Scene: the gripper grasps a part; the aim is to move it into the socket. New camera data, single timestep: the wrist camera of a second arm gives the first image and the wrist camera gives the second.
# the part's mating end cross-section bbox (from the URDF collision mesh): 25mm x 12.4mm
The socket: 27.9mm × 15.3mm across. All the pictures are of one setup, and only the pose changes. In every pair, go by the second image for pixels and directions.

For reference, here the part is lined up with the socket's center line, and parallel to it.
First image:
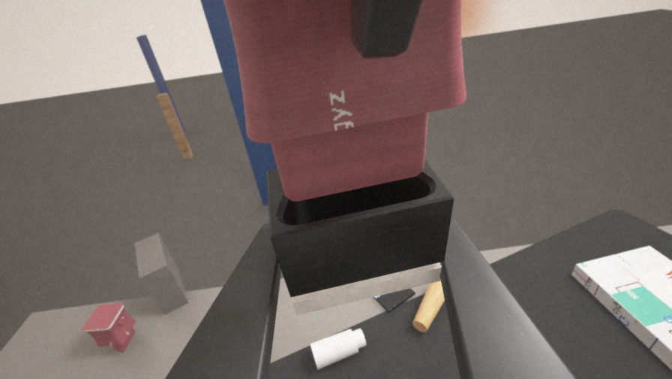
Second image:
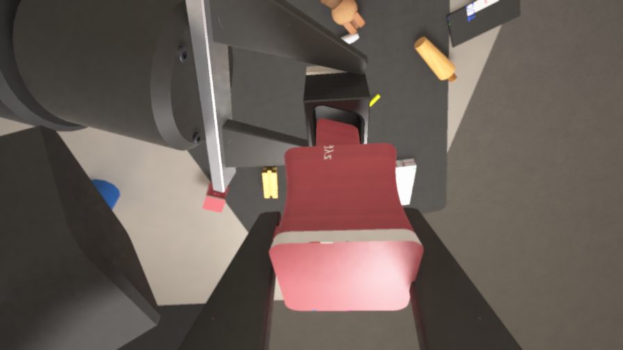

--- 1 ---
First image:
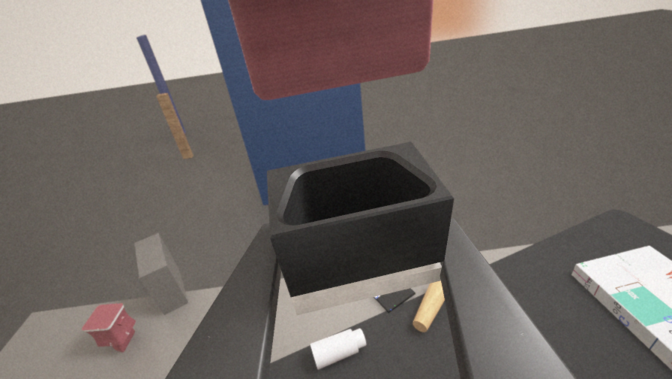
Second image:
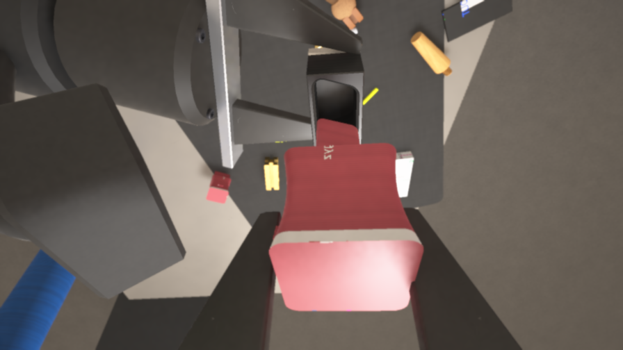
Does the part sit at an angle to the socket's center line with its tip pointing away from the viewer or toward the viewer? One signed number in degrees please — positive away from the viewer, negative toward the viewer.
0

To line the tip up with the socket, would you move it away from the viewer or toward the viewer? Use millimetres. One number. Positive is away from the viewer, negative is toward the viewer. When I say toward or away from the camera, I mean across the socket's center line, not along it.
+0.4

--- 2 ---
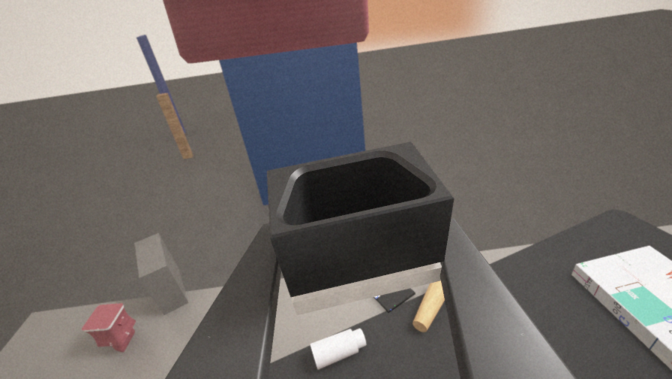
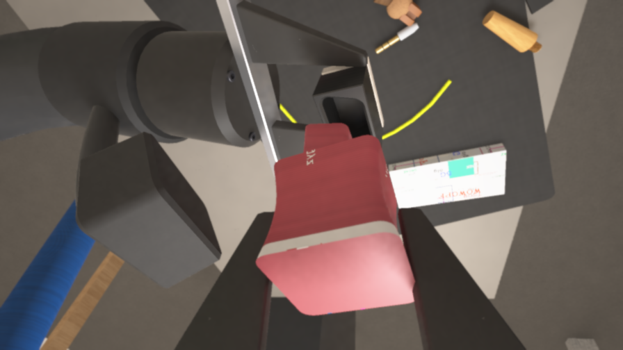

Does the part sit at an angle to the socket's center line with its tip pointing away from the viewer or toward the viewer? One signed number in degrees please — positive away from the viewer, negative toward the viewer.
+2

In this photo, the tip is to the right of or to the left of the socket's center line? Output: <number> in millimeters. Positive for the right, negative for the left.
-2.4

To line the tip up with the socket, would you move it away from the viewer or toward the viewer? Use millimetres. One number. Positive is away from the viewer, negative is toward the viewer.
+8.4
